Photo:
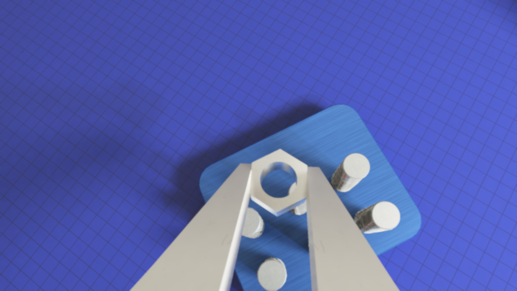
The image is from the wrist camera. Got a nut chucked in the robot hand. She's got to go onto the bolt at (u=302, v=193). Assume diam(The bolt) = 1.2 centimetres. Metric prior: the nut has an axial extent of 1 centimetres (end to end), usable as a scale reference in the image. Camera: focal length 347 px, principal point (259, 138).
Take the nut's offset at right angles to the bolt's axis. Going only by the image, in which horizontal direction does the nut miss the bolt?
Leftward
